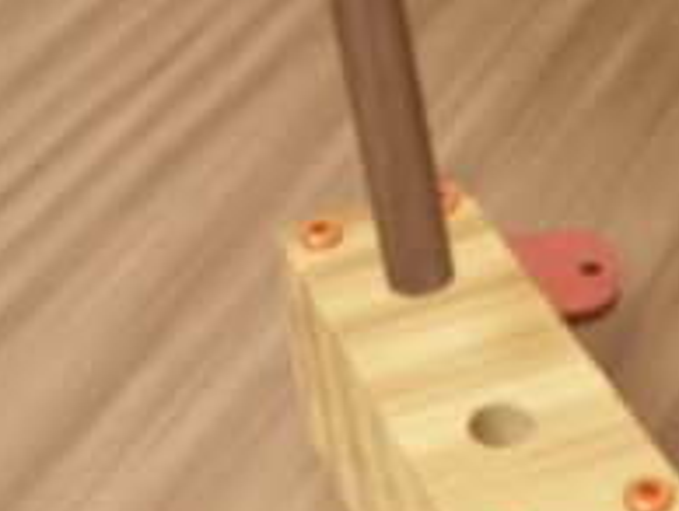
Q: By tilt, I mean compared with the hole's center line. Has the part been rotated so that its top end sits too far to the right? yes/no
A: no
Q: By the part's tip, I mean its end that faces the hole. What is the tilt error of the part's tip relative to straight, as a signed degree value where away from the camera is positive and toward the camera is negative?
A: -10°
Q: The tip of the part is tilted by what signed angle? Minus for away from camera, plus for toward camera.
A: +10°
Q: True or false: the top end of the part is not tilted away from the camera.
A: False
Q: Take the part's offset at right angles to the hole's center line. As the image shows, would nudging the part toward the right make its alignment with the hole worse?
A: No
